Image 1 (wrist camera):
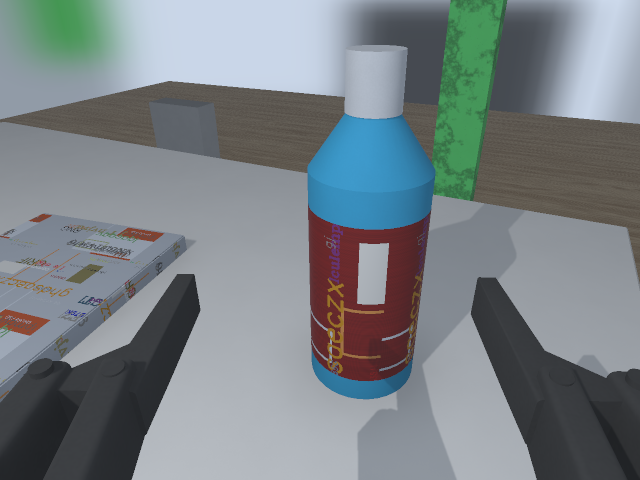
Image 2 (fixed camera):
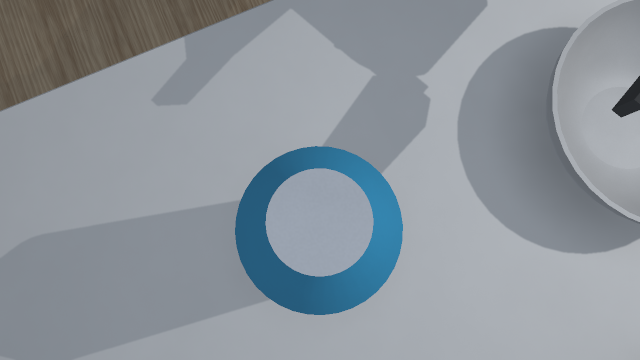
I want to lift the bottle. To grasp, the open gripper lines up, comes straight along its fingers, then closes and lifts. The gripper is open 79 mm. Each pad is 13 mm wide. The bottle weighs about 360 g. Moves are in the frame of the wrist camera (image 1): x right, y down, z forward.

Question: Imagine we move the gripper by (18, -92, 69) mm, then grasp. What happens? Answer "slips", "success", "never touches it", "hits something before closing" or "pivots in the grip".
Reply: slips

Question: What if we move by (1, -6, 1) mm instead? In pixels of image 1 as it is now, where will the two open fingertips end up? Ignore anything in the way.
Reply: (204, 271) and (477, 274)

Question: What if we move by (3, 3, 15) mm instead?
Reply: (218, 298) and (466, 301)
